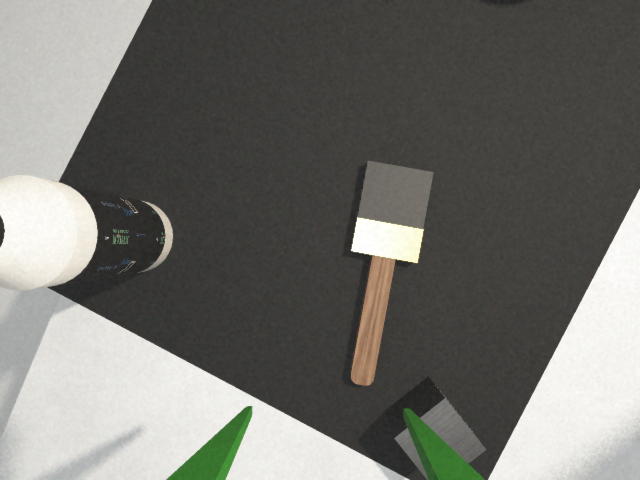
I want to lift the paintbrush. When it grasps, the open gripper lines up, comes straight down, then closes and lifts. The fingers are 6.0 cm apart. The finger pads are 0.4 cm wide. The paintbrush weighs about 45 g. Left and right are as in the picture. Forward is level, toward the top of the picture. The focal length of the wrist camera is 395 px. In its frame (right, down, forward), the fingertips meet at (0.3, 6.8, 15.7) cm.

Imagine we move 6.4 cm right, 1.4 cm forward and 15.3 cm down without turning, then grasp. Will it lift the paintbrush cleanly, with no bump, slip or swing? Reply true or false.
false
